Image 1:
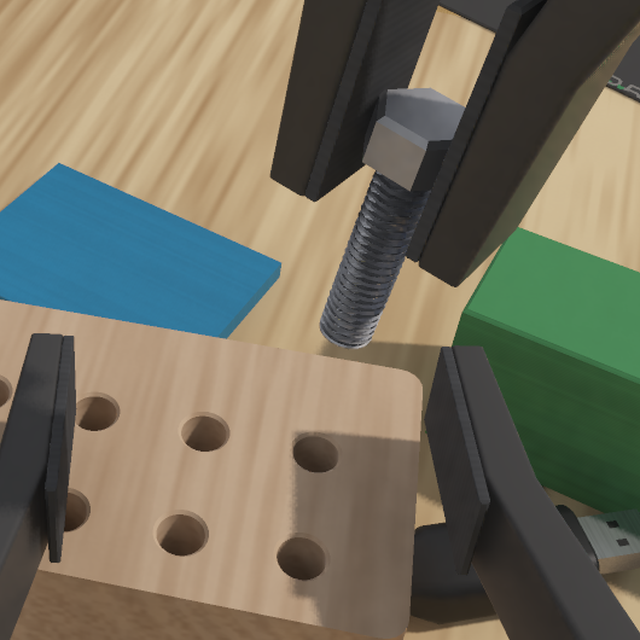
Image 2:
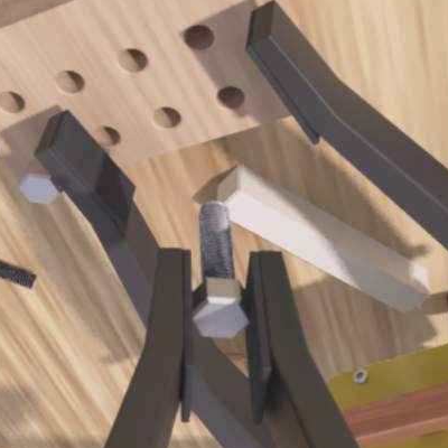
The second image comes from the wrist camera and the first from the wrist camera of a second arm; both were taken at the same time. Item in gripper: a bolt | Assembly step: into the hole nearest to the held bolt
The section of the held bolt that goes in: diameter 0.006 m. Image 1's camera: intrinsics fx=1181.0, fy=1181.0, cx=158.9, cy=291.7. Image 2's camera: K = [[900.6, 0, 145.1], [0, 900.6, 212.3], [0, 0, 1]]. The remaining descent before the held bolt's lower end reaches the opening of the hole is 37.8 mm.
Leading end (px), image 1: (344, 331)
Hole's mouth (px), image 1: (301, 556)
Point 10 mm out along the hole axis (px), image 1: (311, 510)
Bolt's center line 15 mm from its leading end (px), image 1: (386, 223)
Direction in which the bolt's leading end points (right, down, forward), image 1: [-0.17, 0.73, 0.66]
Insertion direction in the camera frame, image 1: [-0.04, 0.72, 0.70]
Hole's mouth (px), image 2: (230, 99)
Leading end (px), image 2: (214, 212)
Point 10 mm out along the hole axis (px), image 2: (228, 128)
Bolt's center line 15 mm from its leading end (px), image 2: (217, 266)
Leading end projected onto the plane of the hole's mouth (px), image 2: (222, 88)
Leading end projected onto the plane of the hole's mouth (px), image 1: (301, 533)
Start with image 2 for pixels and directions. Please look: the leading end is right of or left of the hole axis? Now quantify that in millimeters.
1.8 mm left
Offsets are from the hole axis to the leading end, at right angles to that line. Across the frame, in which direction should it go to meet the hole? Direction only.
right
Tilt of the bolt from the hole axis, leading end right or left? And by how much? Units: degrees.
4.9° left
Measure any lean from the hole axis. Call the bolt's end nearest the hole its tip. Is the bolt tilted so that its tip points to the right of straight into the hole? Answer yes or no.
no
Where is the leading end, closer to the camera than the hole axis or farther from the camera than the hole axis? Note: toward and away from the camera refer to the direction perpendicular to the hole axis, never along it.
Closer
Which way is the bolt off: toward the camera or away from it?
Toward the camera, 2.9 mm.
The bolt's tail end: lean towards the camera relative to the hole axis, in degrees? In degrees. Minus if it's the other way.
6.4
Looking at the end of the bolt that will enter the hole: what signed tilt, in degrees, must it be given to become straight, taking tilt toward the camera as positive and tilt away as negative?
6.4°
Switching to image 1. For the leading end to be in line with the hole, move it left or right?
Right
